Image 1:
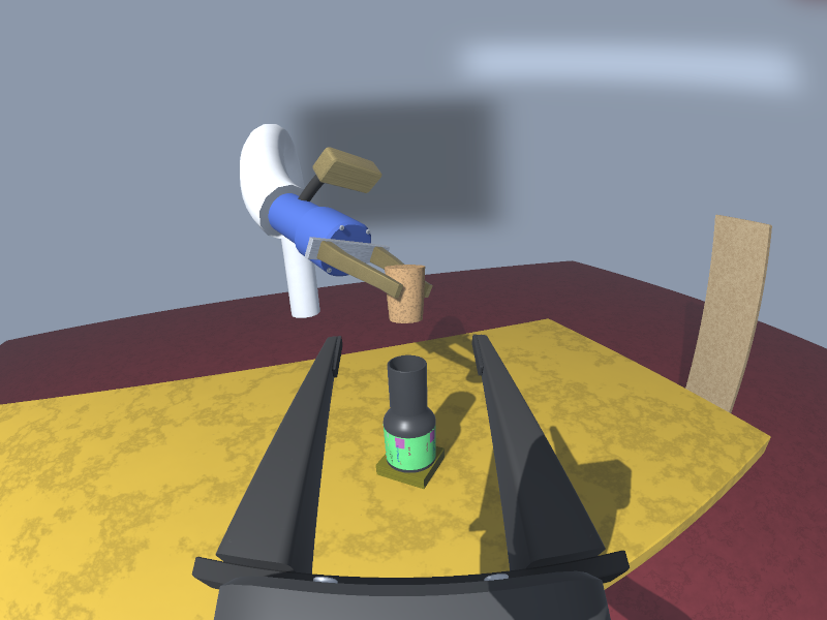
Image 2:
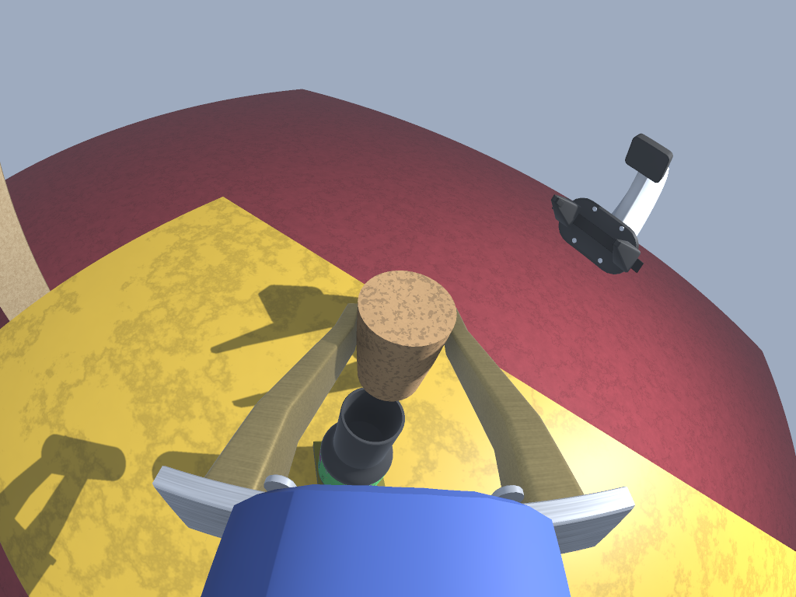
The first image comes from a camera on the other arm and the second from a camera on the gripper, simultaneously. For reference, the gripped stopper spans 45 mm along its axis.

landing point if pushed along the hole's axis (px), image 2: (372, 413)
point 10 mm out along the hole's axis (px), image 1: (406, 353)

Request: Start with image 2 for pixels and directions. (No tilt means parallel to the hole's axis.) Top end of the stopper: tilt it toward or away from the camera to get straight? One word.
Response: away
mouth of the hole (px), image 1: (406, 363)
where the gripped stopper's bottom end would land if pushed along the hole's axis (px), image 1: (408, 363)
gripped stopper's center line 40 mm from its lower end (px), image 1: (405, 272)

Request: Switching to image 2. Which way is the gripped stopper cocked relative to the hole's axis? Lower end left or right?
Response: right

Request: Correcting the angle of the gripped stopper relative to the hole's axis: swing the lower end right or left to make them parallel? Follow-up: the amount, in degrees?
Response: left, 4°
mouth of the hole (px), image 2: (373, 414)

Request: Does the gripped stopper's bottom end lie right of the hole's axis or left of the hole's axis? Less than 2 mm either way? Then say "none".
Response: none
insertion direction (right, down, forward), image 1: [0.04, 0.94, 0.33]
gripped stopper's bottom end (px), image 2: (389, 372)
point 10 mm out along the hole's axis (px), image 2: (376, 406)
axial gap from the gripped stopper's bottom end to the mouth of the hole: 42.0 mm
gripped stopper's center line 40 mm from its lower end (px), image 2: (405, 315)
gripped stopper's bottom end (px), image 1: (406, 319)
